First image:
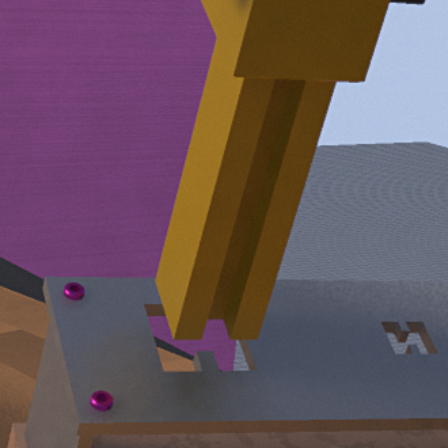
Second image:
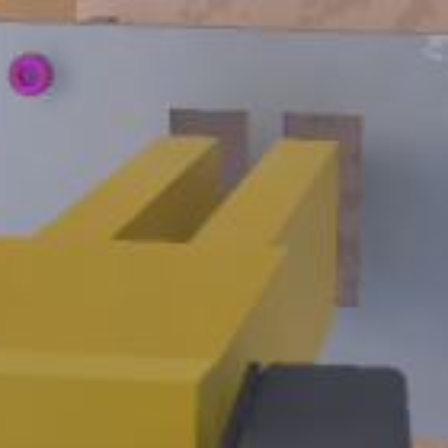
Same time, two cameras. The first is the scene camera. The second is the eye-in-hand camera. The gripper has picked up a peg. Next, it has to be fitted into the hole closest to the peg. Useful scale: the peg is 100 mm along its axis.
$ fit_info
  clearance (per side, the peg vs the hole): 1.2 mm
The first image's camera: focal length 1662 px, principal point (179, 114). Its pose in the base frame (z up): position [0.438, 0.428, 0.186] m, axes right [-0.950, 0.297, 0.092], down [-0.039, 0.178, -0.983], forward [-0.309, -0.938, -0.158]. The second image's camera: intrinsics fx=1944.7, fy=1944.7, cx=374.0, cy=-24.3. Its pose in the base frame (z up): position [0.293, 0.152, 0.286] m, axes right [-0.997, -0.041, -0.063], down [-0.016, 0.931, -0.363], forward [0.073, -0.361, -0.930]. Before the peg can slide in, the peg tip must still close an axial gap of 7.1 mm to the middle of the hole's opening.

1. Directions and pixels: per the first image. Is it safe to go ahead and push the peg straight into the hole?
Yes. It's lined up and straight, so push it straight in.
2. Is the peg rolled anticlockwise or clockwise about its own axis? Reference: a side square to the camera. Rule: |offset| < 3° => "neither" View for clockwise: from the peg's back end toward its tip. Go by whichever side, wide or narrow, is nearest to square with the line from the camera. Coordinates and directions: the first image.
Anticlockwise
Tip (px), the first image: (204, 313)
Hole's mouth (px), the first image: (199, 337)
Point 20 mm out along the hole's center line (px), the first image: (220, 266)
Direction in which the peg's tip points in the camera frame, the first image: [-0.20, 0.81, 0.55]
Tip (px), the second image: (249, 224)
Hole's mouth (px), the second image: (264, 207)
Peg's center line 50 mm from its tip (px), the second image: (154, 349)
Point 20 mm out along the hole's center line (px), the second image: (236, 246)
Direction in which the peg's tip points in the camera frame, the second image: [0.09, -0.07, 0.99]
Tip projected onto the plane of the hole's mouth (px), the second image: (258, 211)
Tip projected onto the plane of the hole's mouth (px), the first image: (197, 338)
